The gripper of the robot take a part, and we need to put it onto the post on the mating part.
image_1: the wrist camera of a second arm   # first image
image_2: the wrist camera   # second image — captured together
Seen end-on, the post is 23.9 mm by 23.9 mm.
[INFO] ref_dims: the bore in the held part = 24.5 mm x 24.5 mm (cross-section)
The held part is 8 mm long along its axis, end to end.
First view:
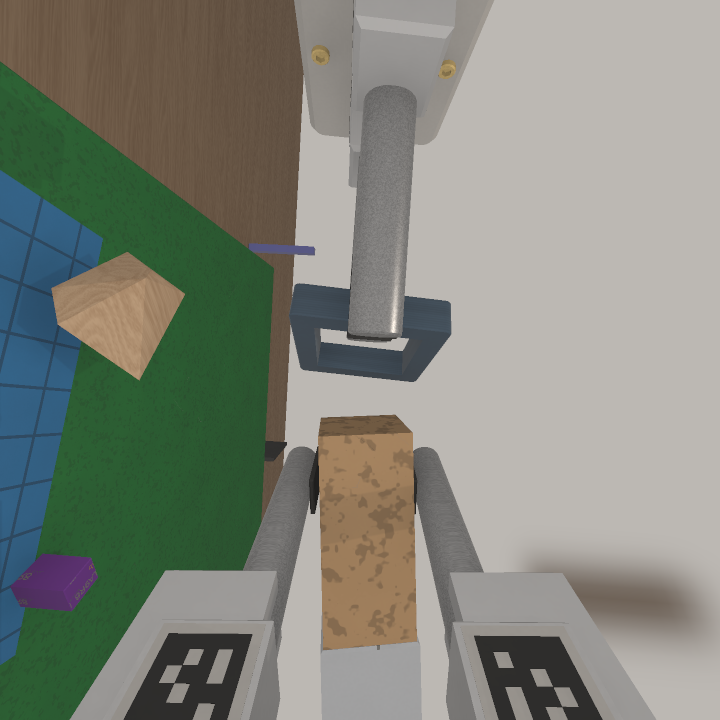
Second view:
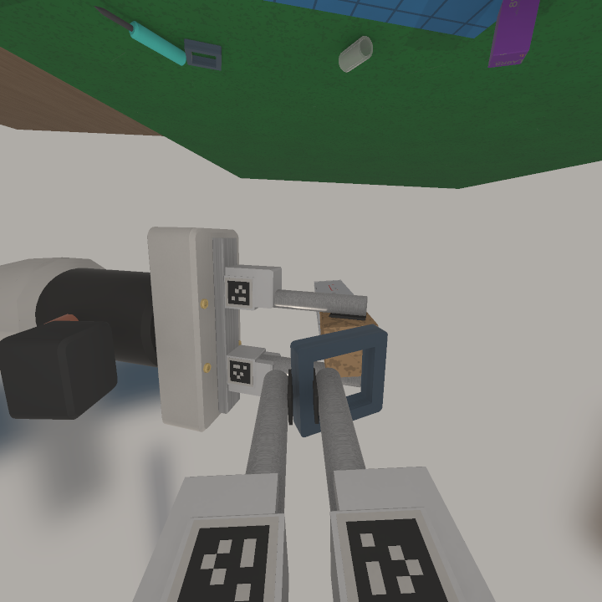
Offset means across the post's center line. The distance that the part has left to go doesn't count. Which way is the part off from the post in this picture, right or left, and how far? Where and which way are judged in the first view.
Right, 1 mm
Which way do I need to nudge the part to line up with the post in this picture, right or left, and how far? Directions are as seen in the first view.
Left, 1 mm
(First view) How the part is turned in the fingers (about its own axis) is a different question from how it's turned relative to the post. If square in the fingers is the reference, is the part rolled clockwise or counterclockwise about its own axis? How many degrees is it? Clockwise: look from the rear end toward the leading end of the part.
clockwise, 1 degree
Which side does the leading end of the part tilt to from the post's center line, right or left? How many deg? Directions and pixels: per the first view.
left, 6 degrees
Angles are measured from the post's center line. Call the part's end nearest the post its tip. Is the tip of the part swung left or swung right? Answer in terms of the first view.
It's swung left.
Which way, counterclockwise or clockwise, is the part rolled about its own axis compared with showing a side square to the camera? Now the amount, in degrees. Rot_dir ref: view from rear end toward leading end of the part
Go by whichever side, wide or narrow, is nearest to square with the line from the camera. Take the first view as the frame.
counterclockwise, 3 degrees
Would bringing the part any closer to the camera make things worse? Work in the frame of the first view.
Yes
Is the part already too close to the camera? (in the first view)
Yes
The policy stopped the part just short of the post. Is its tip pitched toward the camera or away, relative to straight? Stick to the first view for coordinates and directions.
Its tip is pitched toward the camera.
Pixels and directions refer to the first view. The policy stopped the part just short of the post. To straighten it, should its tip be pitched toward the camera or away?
Its tip should be pitched away from the camera.
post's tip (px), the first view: (361, 424)
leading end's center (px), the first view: (363, 354)
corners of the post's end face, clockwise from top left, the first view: (320, 417), (395, 414), (412, 432), (318, 436)
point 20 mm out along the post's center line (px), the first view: (360, 354)
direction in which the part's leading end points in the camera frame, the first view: [-0.09, 0.92, -0.39]
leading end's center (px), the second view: (334, 373)
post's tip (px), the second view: (351, 352)
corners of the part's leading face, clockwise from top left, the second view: (289, 341), (375, 322), (370, 399), (293, 424)
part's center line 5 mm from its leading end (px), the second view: (341, 380)
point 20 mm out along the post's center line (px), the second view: (359, 371)
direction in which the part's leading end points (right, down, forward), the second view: [-0.38, -0.28, 0.88]
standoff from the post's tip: 20 mm
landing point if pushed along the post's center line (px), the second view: (330, 353)
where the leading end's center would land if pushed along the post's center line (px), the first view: (365, 432)
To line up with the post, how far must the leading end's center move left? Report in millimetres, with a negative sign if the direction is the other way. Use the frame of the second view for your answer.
-9
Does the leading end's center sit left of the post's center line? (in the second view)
yes
